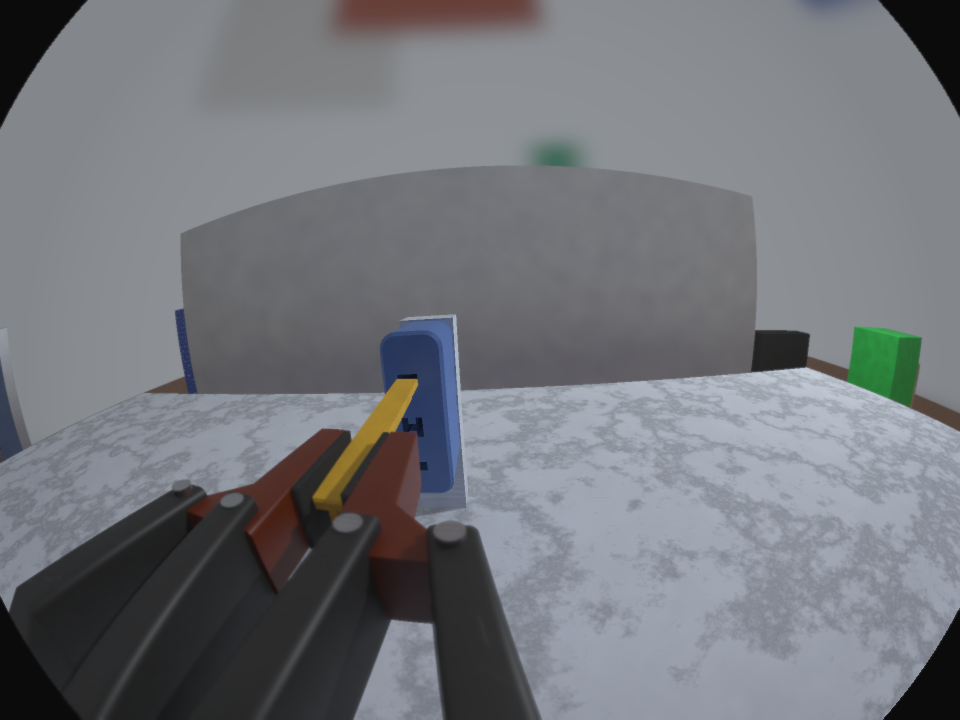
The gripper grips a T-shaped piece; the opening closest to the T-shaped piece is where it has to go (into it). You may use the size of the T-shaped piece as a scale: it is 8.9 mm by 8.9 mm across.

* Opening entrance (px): [407, 384]
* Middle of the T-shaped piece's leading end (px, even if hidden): [408, 388]
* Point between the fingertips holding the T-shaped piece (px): [370, 457]
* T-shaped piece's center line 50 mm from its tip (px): [376, 443]
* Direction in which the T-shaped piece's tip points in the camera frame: [-0.02, -0.25, 0.97]
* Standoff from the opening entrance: 6 mm
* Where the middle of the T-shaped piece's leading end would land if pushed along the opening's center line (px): [411, 384]

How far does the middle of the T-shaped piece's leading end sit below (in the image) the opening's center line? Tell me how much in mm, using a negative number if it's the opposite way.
0

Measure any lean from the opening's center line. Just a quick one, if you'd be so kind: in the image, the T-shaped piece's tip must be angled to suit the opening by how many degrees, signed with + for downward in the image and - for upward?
+2°

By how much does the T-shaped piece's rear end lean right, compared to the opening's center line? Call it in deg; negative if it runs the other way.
1
